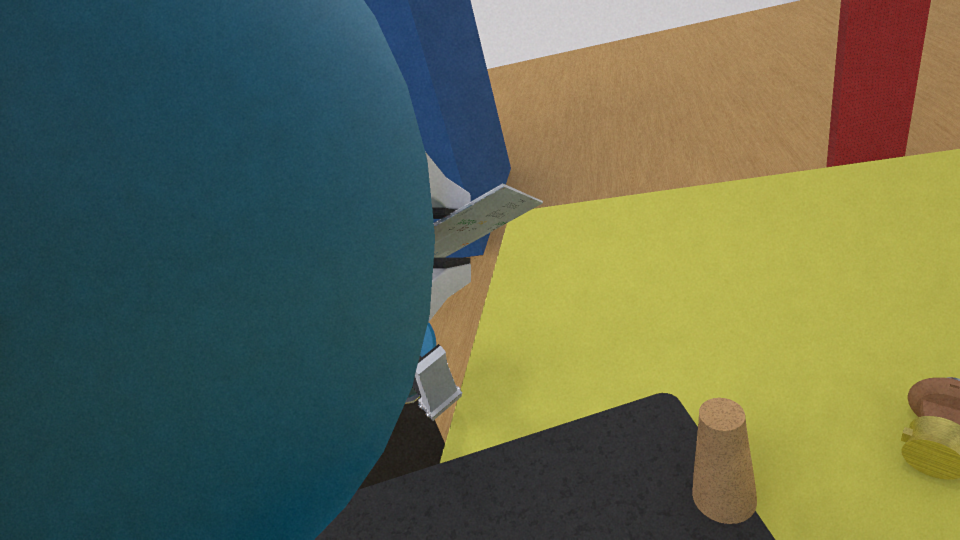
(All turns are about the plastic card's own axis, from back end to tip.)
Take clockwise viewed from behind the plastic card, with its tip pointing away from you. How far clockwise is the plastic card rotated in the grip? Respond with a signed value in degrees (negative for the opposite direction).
-28
